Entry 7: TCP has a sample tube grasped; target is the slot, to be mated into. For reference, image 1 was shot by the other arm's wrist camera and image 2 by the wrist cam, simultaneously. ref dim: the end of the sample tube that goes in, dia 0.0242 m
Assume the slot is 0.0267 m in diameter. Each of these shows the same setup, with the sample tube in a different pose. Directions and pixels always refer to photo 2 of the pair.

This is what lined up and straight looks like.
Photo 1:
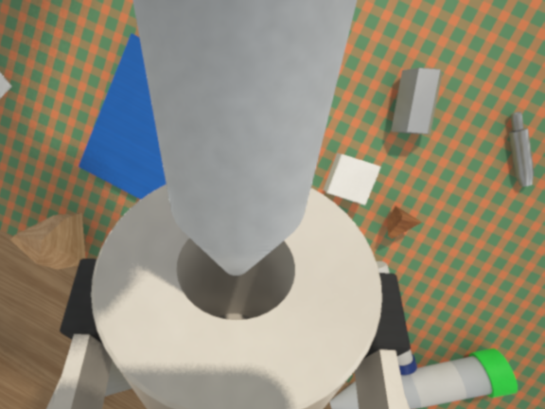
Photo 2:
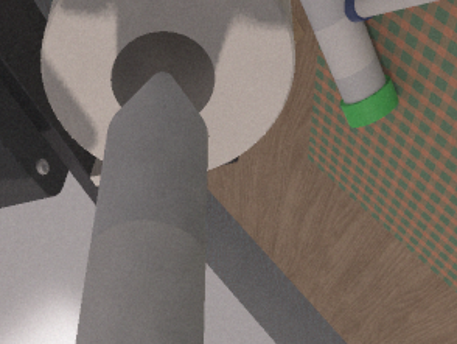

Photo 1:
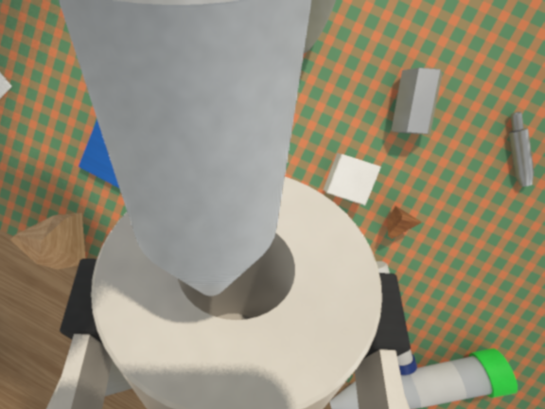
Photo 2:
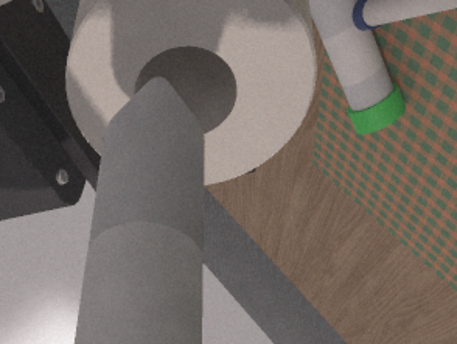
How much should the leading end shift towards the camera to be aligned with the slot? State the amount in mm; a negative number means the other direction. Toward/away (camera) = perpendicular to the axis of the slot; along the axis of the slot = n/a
-2.0
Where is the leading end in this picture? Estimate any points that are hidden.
(158, 87)
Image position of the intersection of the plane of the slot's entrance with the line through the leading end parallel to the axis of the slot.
(158, 87)

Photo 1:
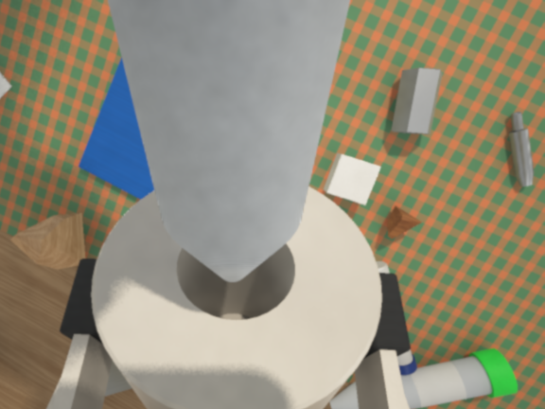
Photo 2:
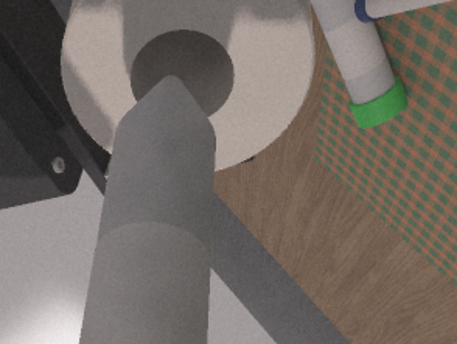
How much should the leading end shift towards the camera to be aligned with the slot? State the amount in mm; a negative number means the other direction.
0.6
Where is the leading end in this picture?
(171, 86)
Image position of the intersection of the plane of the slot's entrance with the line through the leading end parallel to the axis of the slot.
(171, 82)
